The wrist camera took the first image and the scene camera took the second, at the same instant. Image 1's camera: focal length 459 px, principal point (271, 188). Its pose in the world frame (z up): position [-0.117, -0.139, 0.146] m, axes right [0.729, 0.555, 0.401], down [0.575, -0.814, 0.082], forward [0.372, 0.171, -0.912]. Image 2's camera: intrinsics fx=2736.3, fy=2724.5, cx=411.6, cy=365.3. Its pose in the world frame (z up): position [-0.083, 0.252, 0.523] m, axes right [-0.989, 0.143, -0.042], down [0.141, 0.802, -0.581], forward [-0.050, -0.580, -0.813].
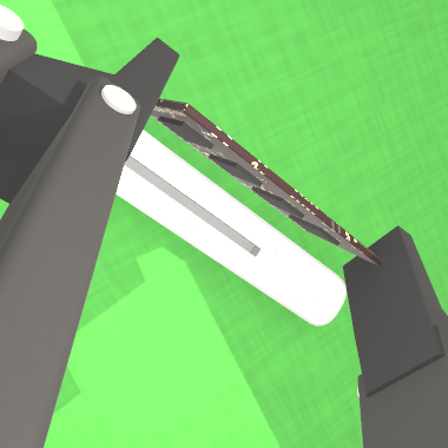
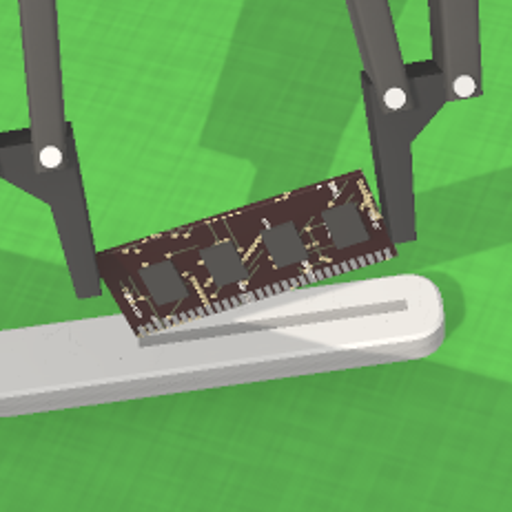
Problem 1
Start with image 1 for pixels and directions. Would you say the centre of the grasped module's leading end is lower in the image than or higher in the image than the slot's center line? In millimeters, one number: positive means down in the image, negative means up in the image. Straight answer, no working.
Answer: -9

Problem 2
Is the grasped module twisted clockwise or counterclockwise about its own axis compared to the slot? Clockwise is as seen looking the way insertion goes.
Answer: counterclockwise

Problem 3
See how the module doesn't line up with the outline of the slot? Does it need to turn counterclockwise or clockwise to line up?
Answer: clockwise

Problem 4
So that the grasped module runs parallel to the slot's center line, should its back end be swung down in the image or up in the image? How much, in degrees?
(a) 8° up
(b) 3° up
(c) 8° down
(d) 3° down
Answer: a

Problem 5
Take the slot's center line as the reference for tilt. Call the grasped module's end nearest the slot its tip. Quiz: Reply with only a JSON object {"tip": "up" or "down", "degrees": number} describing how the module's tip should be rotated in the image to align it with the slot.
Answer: {"tip": "down", "degrees": 8}

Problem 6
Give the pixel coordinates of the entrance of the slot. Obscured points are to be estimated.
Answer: (180, 197)

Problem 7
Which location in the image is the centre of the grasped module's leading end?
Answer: (231, 172)

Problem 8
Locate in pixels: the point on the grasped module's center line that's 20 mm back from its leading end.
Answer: (274, 189)

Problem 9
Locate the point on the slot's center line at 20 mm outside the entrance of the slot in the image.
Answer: (197, 205)

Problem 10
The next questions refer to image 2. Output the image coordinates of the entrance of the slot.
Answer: (273, 323)

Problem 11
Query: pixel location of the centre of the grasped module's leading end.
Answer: (266, 295)

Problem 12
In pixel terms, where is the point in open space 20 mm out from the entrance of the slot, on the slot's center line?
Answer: (265, 271)

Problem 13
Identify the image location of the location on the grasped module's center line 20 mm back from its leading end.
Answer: (240, 242)

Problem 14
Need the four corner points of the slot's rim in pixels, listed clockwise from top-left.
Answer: (137, 336), (406, 299), (408, 309), (139, 347)

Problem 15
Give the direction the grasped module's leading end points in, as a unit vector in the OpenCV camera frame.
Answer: [0.25, 0.55, 0.80]

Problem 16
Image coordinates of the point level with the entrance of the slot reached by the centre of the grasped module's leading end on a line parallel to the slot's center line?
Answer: (276, 362)

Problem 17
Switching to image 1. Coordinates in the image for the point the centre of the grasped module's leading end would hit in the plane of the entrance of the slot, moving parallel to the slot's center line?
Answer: (204, 168)

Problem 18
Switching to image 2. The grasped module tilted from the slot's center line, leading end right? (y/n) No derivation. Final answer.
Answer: yes

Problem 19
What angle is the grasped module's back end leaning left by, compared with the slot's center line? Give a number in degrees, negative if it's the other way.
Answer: 12
